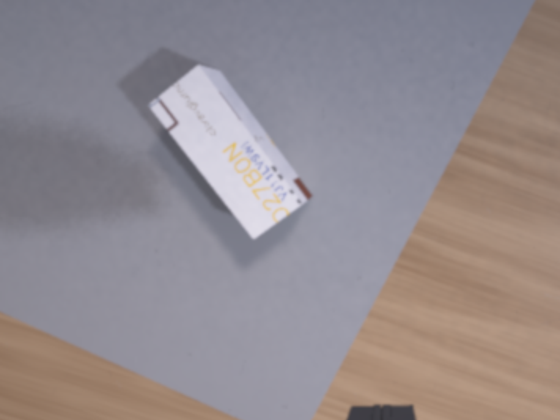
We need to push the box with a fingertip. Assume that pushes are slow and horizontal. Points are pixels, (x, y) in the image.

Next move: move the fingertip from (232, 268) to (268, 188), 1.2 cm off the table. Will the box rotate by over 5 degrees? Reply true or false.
true
